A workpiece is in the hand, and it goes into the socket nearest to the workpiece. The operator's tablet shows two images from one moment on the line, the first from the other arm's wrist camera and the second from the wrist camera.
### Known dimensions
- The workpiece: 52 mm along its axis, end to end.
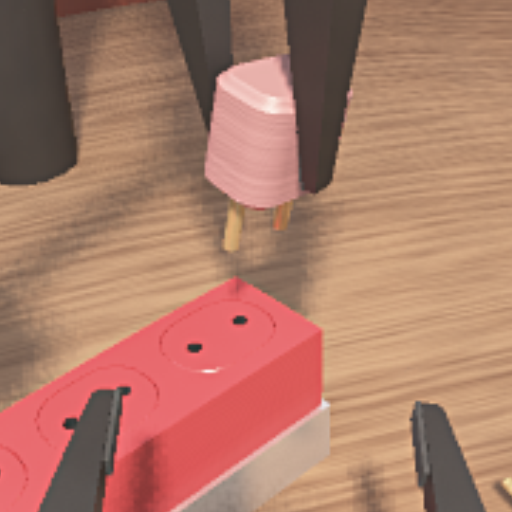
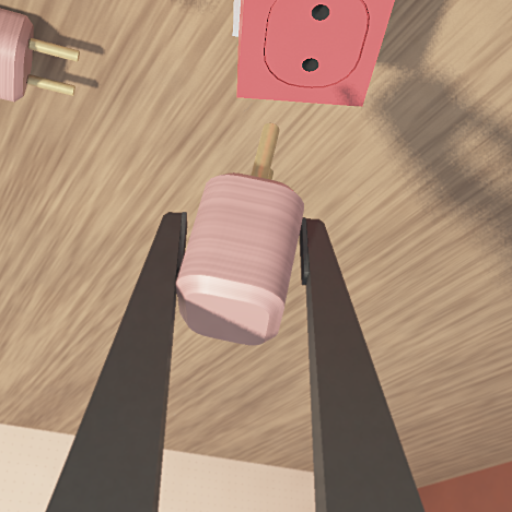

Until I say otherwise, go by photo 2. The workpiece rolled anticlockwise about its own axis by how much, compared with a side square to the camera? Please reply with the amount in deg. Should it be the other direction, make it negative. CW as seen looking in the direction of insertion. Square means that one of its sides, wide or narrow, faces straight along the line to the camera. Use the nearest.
4
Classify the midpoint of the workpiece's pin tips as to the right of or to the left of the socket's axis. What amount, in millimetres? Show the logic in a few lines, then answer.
Tip at (269, 149), socket at (315, 39)
Gap along the axis ≈ 39.3 mm
Pushed straight in, it lands at (268, 54)
Its miss has a component of 47.7 px to the left
Scale that way ≈ 3.29 px/mm
Offset = 47.7 / 3.29 = 14.5 mm
=> 14.5 mm left
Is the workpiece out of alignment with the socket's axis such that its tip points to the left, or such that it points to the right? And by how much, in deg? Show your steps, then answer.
Tip at (269, 149)
50 mm back along its center line: (228, 314)
If it were straight, that would be at (270, 310)
The difference has a component of 43.4 px to the left
At about 4.26 px/mm, that's 43.4 / 4.26 = 10.2 mm
Its rear end leans asin(10.2 / 50) = 12° that way, so its tip points to the right
=> 12° right
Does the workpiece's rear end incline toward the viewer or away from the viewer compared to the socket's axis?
away
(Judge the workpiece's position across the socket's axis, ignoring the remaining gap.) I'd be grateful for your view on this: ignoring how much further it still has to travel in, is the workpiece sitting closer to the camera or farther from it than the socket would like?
farther
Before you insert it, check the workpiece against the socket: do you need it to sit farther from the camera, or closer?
Closer
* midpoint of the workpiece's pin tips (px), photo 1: (255, 237)
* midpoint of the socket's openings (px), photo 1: (217, 333)
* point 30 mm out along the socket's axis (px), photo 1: (209, 255)
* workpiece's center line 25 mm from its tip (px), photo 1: (269, 163)
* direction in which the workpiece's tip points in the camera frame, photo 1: [-0.20, 0.61, 0.77]
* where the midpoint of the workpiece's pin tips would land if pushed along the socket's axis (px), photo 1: (261, 343)
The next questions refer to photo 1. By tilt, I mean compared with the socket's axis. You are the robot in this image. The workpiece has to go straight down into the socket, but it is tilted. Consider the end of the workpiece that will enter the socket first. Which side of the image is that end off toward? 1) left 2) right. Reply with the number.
1
